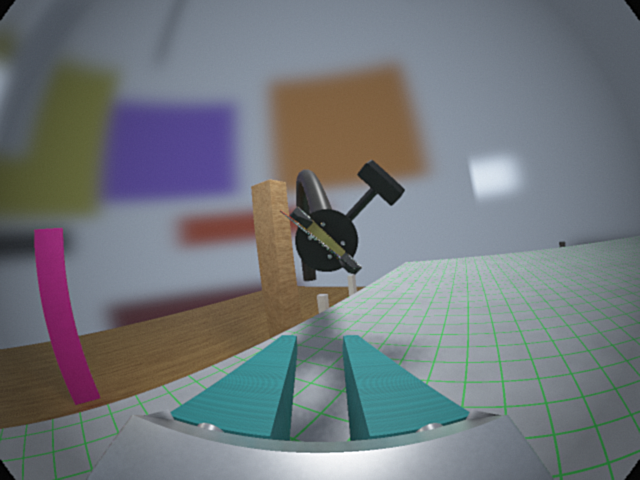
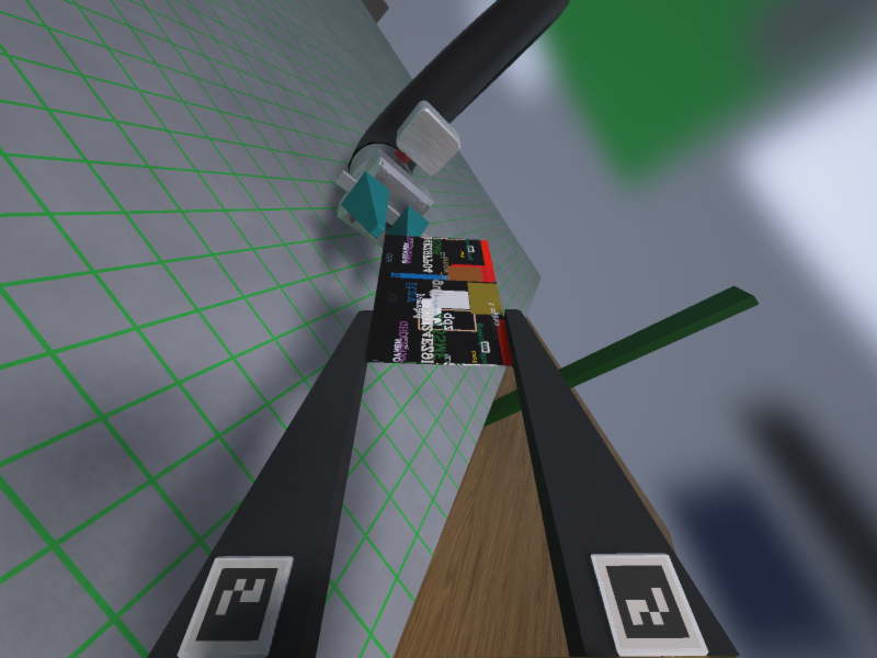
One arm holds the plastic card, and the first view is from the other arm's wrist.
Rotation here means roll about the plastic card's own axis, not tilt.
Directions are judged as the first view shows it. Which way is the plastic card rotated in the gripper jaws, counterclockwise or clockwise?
Counterclockwise
